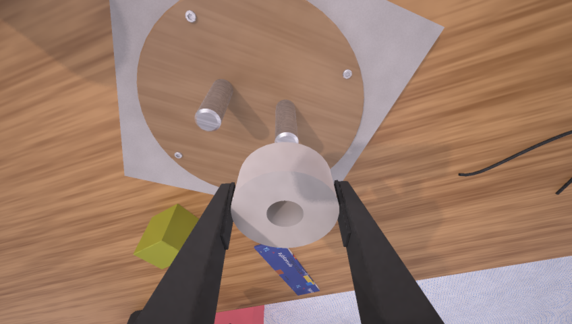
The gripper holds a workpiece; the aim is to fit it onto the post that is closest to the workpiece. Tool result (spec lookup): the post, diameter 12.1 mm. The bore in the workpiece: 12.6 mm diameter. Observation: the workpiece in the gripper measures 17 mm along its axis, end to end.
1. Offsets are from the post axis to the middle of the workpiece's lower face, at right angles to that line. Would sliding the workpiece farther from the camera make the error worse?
No
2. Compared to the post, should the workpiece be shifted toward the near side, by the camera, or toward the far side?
Toward the far side, 2.8 mm.
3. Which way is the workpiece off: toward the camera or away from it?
Toward the camera, 2.8 mm.
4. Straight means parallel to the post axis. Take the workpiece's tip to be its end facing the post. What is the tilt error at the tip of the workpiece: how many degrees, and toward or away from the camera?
4° away from the camera
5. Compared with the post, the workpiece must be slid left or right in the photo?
Right
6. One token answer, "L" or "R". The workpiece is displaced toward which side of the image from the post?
L
